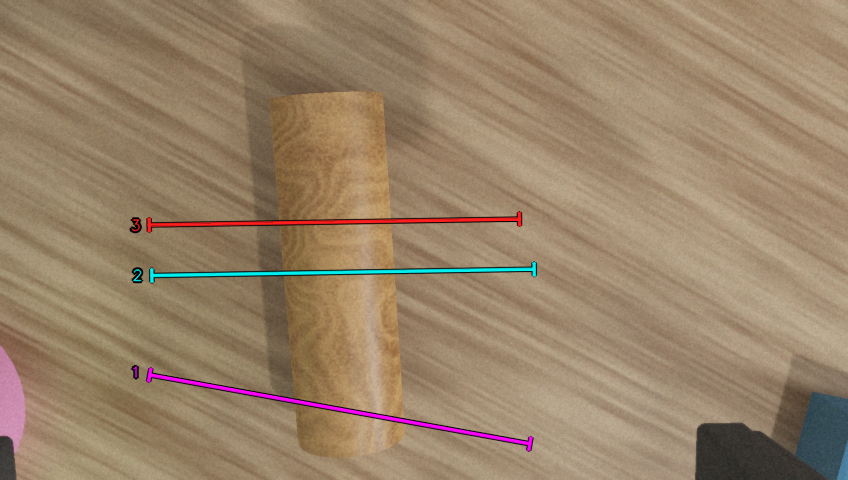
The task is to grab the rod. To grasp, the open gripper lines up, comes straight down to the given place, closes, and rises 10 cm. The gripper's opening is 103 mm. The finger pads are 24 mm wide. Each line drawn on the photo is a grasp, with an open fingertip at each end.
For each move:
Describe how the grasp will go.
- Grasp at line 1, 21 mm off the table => It slips out of the fingers as they lift.
